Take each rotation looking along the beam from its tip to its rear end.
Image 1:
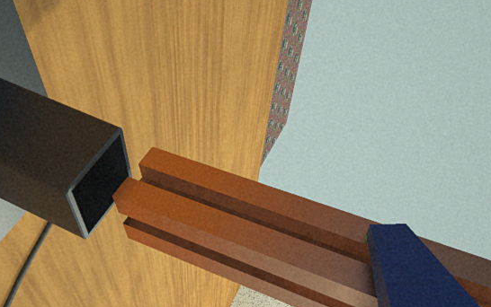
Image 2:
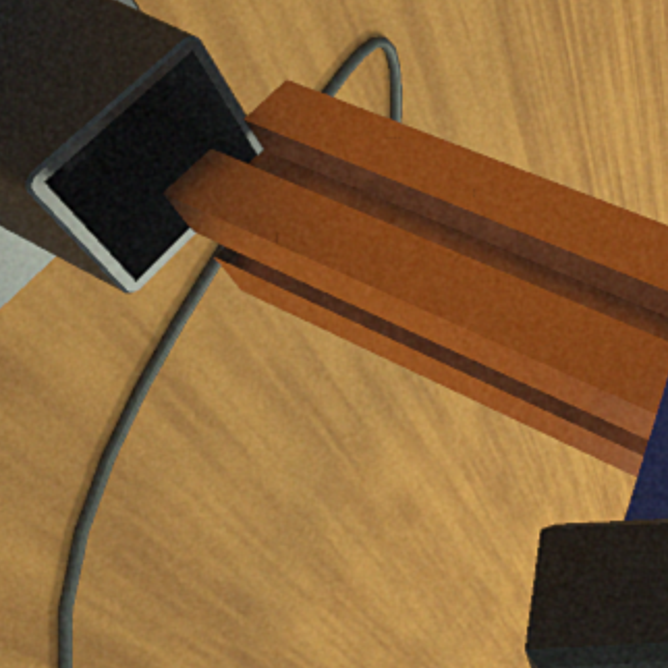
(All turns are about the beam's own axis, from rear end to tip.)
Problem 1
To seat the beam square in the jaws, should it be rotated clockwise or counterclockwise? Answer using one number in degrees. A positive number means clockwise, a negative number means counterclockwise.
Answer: -9.2

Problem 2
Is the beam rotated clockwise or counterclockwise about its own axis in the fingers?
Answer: clockwise
